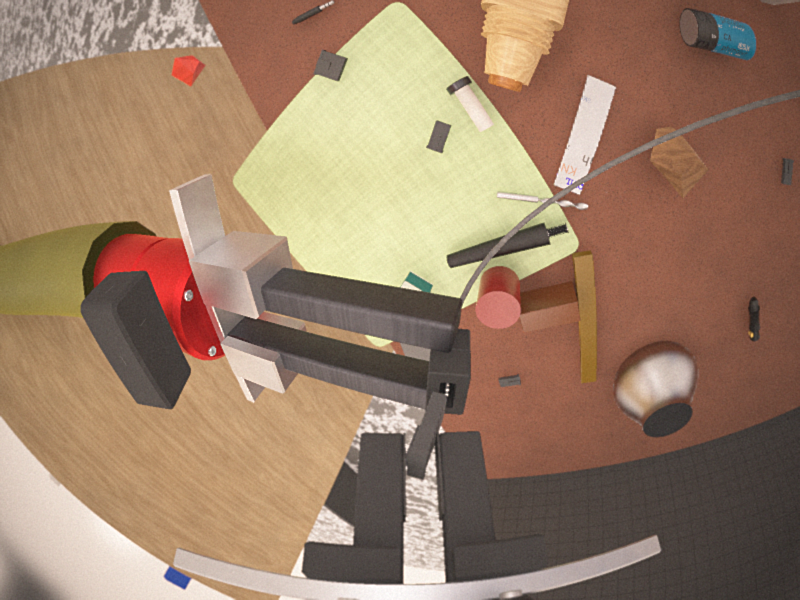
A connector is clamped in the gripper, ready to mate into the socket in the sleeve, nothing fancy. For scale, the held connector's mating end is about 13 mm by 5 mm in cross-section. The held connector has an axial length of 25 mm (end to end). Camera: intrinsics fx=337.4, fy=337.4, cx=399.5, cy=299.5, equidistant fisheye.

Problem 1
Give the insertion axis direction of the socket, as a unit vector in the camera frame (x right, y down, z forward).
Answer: [0.14, -0.57, 0.81]
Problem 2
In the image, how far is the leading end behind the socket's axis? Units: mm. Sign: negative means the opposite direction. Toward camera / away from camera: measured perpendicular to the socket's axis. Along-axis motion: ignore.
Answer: 2.1
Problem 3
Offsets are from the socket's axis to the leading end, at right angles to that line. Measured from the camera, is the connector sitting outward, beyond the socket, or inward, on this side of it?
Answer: Outward
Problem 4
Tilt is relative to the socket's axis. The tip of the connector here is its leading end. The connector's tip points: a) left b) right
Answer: b
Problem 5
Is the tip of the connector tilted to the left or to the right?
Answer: The tip is tilted to the right.
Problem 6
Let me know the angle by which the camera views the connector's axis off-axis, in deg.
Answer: 50°
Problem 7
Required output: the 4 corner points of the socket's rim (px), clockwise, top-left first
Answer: (440, 382), (456, 383), (452, 408), (437, 406)
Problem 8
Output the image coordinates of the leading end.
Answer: (438, 405)
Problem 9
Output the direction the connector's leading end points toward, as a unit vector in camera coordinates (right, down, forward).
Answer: [0.33, -0.50, 0.80]
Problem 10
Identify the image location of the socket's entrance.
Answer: (446, 395)
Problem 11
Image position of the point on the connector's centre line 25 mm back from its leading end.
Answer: (416, 465)
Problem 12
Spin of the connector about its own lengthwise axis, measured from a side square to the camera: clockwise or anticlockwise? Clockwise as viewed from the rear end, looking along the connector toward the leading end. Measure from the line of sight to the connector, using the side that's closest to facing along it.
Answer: anticlockwise
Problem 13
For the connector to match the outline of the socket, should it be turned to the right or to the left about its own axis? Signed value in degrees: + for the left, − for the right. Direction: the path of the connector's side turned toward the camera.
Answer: 1
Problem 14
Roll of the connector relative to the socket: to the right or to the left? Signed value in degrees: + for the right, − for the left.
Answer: 1
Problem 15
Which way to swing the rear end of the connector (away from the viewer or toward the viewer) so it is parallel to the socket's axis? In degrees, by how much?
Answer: away, 4°
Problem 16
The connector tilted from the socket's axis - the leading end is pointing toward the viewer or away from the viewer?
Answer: away
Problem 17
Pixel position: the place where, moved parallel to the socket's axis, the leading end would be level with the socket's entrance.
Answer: (438, 399)
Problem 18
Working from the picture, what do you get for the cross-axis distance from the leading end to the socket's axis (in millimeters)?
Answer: 3.4 mm
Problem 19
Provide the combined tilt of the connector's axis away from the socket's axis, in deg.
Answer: 11°
